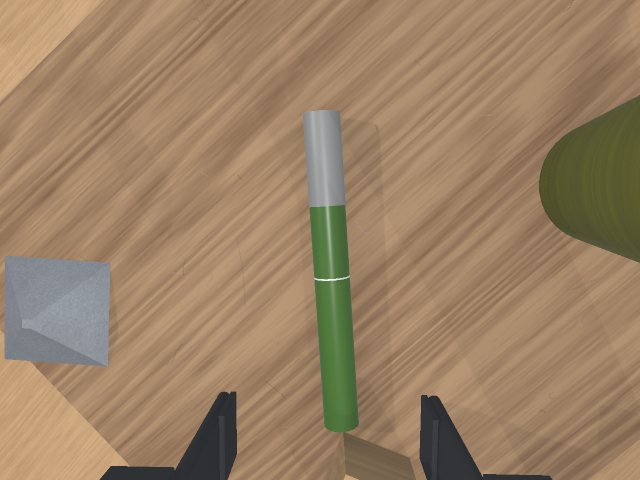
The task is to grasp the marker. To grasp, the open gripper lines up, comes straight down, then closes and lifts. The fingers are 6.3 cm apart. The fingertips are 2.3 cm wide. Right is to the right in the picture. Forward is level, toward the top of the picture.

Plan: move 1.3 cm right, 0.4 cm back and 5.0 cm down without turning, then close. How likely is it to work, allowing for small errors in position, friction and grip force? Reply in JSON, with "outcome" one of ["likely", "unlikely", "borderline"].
{"outcome": "borderline"}
